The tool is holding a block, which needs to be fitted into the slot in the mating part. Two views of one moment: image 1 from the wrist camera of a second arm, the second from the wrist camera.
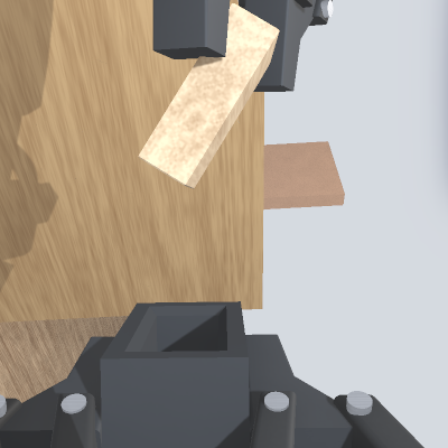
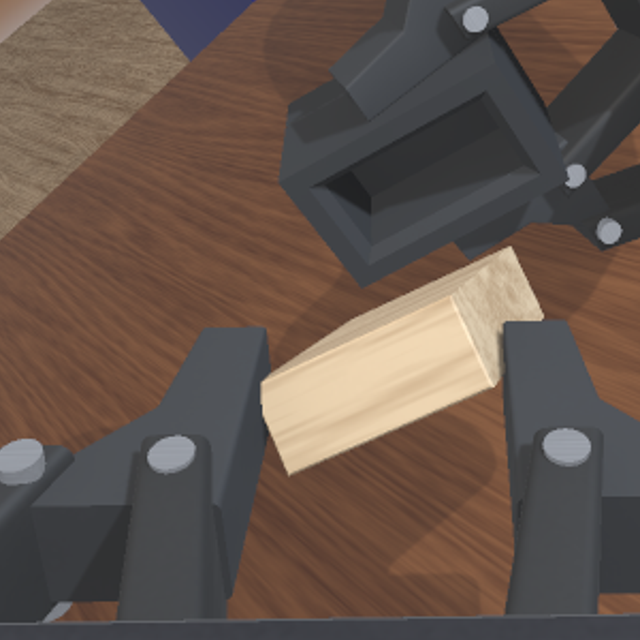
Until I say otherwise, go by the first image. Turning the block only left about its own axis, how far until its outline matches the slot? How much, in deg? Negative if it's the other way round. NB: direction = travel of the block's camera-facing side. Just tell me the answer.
-1
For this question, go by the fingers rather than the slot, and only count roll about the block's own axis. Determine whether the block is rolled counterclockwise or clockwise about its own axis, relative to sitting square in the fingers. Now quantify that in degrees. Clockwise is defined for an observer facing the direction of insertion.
Counterclockwise, 25°
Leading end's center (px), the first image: [168, 174]
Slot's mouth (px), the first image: [182, 325]
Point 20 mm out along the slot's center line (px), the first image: [181, 235]
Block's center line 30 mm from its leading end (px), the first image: [239, 59]
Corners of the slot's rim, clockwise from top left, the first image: [156, 308], [218, 307], [217, 347], [136, 348]
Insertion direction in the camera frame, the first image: [0.02, 1.00, 0.01]
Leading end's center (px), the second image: [446, 317]
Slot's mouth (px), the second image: [425, 181]
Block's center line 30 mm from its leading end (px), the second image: [383, 373]
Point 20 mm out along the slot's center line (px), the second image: [432, 250]
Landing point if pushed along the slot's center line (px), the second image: [432, 191]
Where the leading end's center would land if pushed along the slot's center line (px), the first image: [171, 325]
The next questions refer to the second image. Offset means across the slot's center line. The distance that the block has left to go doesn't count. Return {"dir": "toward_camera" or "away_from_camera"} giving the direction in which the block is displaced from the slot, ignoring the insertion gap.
{"dir": "away_from_camera"}
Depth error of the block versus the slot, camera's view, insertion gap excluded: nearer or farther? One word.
farther
